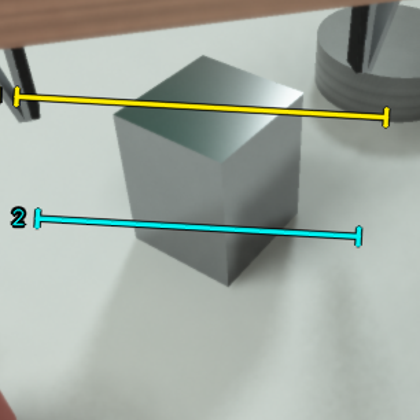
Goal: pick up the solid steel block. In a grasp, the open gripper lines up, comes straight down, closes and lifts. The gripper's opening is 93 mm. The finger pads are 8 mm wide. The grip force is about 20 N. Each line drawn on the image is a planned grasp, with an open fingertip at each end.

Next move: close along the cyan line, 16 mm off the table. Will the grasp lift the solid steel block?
No
